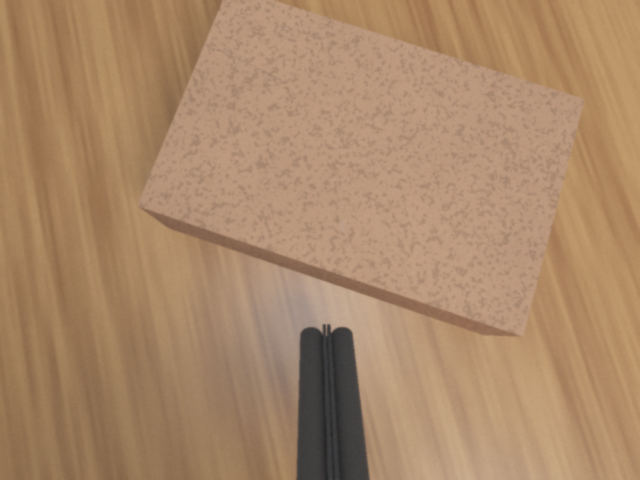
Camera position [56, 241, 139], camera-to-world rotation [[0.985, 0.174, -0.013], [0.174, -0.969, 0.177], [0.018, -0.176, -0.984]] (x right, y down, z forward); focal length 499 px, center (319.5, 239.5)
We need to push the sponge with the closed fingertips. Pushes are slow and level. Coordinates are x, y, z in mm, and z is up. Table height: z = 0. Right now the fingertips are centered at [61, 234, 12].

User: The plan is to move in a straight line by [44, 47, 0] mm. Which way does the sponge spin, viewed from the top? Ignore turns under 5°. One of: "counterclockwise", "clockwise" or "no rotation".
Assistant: counterclockwise
